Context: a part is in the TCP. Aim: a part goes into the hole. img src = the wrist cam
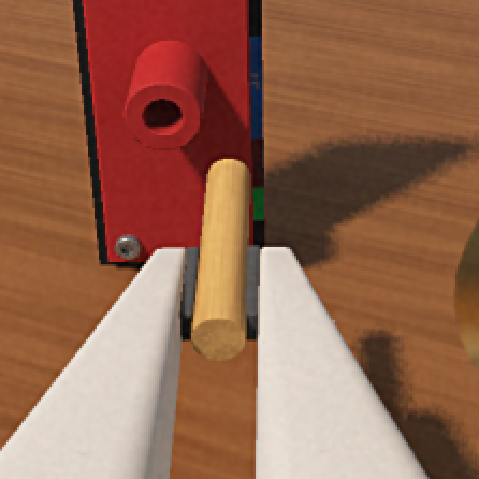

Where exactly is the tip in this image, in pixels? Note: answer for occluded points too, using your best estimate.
(229, 177)

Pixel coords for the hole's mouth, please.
(163, 117)

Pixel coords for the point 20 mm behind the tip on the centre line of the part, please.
(224, 242)

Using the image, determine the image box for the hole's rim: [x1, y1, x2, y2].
[143, 100, 182, 134]

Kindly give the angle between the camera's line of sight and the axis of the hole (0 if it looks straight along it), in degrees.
29.3

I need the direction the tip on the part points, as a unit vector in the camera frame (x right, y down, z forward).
[-0.02, -0.47, 0.88]

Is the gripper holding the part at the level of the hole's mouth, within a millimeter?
no

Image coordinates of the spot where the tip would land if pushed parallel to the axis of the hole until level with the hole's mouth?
(234, 101)

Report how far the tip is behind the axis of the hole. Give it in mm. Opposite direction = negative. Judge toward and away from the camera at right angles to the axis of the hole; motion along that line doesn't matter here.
-5.9

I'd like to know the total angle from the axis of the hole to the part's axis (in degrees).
0.0
